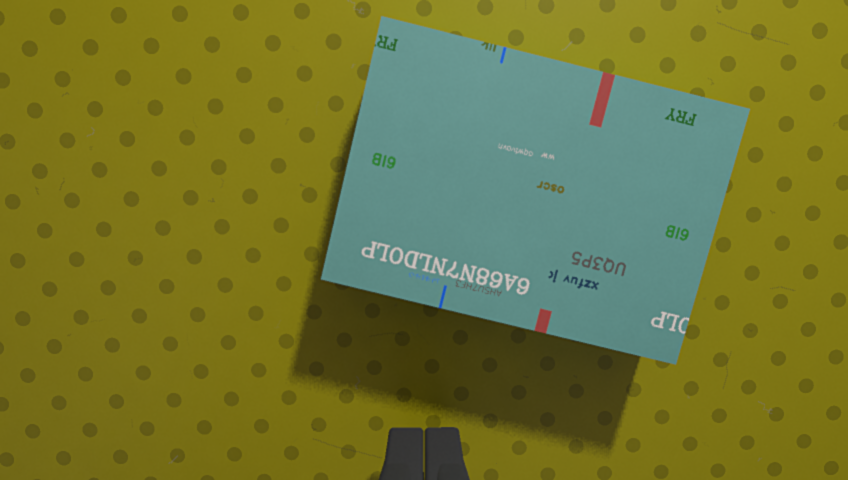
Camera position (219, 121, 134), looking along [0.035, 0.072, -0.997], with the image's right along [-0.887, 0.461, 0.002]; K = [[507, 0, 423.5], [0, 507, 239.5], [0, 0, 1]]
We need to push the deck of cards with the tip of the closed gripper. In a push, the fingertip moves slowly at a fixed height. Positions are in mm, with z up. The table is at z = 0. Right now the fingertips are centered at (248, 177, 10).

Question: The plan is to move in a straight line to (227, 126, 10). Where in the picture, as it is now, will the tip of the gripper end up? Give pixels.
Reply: (404, 232)

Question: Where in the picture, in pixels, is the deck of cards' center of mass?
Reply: (525, 195)

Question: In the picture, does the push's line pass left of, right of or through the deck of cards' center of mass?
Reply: Left of it

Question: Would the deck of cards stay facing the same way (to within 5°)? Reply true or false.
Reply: false
